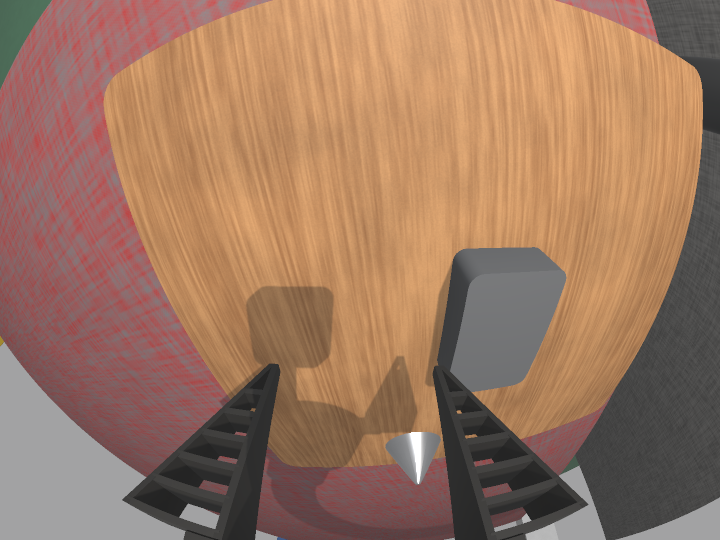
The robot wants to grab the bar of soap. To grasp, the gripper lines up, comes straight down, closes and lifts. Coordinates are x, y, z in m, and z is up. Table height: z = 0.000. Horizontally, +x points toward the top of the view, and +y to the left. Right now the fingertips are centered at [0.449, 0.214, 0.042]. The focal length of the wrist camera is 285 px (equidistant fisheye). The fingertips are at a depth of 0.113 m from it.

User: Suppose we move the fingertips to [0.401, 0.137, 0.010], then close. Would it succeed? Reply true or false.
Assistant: false

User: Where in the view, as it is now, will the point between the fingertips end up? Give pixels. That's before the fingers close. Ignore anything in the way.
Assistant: [477, 376]

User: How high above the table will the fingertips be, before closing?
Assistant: 0.010 m

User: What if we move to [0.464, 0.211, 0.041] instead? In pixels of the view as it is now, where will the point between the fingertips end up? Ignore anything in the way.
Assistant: [365, 344]

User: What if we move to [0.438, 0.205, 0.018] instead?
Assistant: [375, 349]

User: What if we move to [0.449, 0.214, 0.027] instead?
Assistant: [356, 346]

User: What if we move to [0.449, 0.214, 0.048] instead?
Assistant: [356, 383]

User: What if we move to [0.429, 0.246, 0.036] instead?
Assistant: [290, 386]

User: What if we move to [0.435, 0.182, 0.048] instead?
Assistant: [428, 400]

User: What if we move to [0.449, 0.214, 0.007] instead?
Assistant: [357, 318]
